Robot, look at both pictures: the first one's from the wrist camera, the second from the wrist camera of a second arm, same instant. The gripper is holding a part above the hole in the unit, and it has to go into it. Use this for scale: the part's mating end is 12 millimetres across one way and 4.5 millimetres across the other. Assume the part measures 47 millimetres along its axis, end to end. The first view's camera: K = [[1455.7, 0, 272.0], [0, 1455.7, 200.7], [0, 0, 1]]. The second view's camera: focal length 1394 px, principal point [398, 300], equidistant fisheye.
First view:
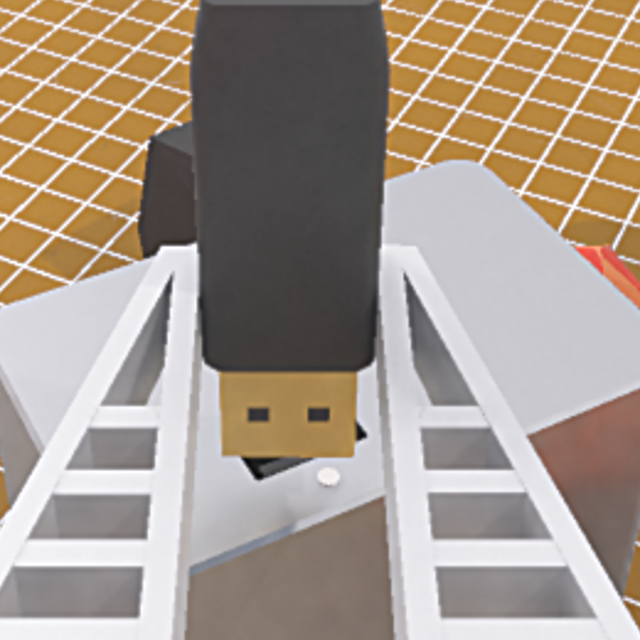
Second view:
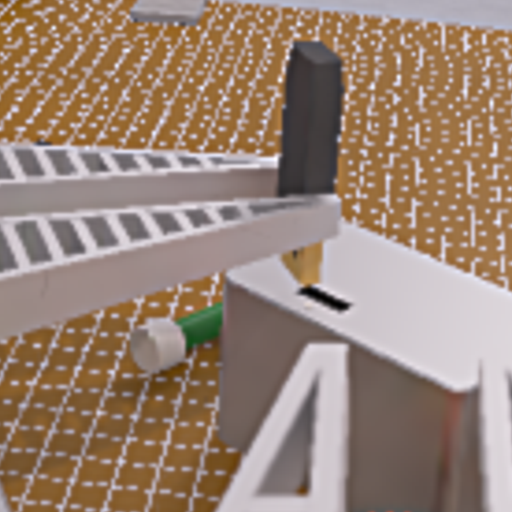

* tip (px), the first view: [287, 440]
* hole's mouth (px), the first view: [302, 442]
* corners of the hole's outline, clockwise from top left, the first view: [233, 448], [344, 405], [369, 436], [256, 482]
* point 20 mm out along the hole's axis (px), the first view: [304, 286]
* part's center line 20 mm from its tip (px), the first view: [288, 274]
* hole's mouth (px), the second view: [324, 298]
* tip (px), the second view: [299, 272]
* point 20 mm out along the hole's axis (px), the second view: [331, 211]
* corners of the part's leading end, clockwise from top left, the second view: [278, 260], [298, 257], [320, 284], [300, 287]
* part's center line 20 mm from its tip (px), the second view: [306, 182]
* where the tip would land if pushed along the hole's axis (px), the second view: [297, 298]
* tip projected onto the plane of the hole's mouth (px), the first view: [287, 486]
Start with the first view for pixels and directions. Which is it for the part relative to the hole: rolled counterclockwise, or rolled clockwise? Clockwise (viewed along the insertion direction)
clockwise
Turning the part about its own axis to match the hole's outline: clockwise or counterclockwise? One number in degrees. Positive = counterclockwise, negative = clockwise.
+27.9
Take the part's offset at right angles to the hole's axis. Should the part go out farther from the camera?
Yes
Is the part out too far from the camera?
No
